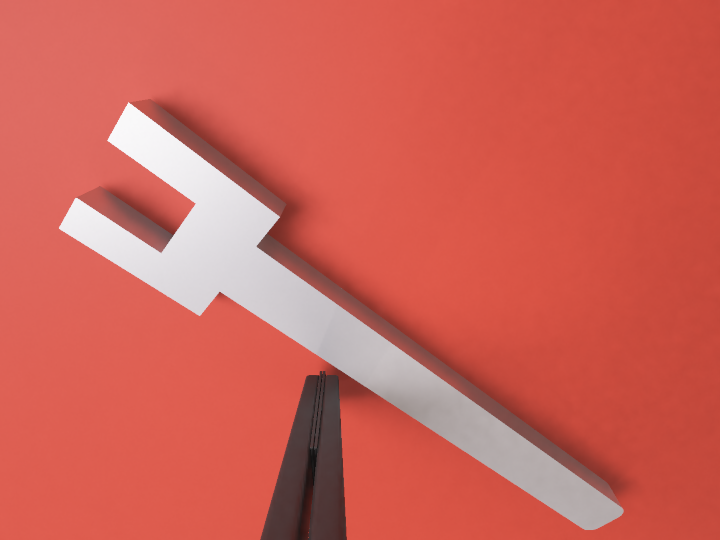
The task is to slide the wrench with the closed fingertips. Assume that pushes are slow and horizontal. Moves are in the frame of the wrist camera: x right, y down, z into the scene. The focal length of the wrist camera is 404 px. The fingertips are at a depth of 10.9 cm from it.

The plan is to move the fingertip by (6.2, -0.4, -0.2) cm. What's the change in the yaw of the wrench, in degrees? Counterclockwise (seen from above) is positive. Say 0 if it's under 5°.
17

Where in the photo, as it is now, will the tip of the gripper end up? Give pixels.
(556, 378)

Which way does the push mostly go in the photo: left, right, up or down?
right
